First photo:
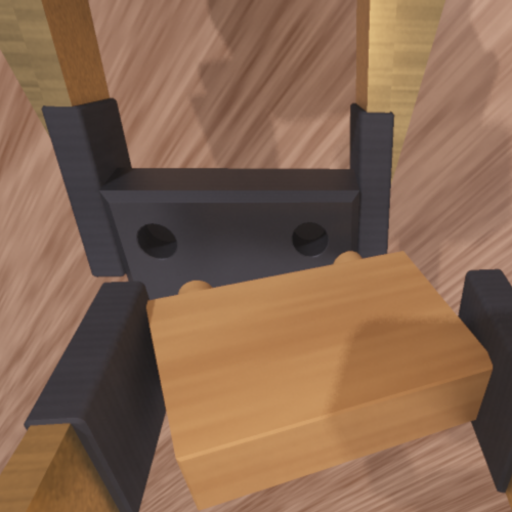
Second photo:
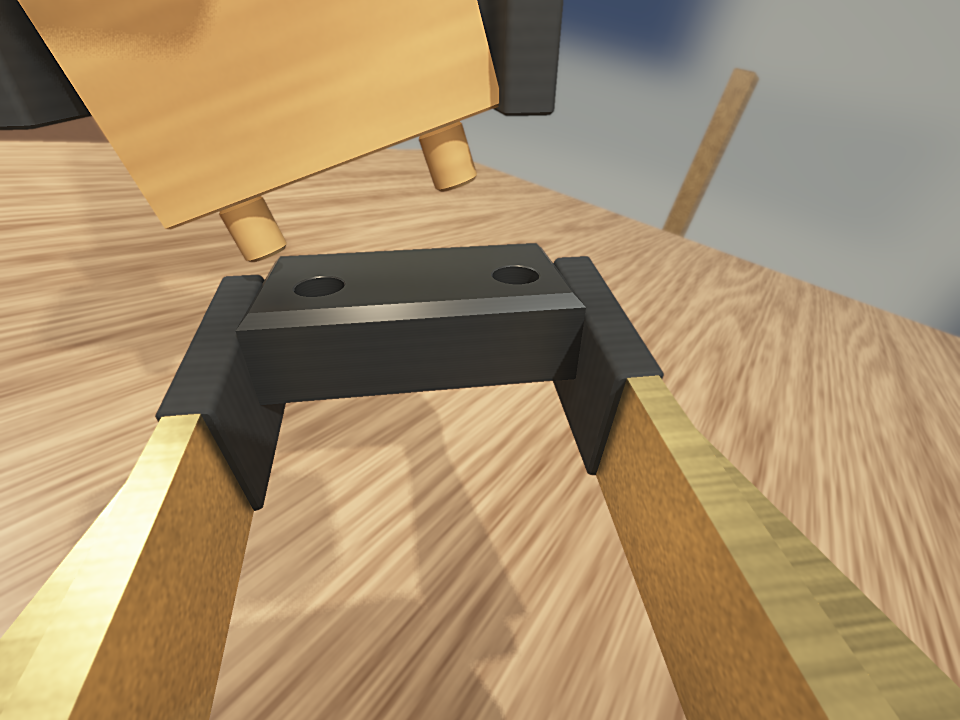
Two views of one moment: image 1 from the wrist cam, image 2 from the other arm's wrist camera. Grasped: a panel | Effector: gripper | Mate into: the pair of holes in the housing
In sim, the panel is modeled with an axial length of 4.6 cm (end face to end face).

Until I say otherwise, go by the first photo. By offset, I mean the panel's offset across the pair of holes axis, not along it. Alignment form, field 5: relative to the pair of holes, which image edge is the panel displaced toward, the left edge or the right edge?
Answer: Right edge
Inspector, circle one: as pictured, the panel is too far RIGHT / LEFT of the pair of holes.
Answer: Right
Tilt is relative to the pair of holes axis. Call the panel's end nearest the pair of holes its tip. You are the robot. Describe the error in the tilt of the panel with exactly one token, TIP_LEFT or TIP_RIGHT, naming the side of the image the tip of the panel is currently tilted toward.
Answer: TIP_LEFT
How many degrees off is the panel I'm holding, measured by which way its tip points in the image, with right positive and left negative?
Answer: -17.7°
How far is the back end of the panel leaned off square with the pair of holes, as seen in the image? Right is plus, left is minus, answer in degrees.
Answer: 17.7°
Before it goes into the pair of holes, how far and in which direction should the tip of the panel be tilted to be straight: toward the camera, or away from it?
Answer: 2.0° away from the camera
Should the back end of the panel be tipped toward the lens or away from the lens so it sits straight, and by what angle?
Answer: Toward the lens, 2.0°
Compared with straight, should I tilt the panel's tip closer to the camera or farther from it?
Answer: Farther from the camera.
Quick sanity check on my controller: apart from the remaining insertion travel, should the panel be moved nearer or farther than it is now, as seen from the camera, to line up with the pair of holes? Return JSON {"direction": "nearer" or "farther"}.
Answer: {"direction": "nearer"}
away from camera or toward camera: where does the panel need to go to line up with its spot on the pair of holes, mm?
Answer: toward camera, 2.3 mm
